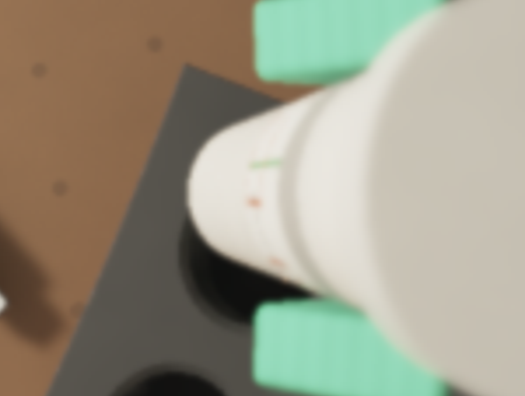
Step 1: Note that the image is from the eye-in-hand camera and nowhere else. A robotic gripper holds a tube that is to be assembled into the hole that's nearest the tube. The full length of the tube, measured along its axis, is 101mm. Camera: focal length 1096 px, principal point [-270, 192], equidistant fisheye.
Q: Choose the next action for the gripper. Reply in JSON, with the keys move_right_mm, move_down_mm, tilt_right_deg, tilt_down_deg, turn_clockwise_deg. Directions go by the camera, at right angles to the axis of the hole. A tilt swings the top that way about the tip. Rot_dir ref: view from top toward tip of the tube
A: {"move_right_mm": -0.4, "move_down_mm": 8.1, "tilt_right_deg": -12, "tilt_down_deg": -6, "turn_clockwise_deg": 0}

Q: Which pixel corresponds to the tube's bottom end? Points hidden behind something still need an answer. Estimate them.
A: [255, 192]

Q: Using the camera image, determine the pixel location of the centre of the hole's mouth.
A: [257, 252]

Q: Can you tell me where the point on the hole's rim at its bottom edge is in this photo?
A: [258, 326]

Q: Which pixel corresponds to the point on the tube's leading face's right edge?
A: [312, 189]

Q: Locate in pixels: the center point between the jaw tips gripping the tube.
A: [327, 192]

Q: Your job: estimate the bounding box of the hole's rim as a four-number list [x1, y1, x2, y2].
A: [187, 180, 327, 326]

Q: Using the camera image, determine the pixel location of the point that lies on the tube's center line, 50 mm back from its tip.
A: [338, 192]

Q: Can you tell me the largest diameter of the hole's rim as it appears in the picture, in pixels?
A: 146 px

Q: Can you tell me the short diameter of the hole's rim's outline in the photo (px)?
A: 139 px

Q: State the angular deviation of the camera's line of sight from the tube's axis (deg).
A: 10°

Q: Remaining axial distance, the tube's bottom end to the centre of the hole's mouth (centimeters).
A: Hard to tell from nearly end-on: about 0.00 to 1.40 cm. A look from the side would help.

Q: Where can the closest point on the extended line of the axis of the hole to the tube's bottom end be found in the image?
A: [254, 250]
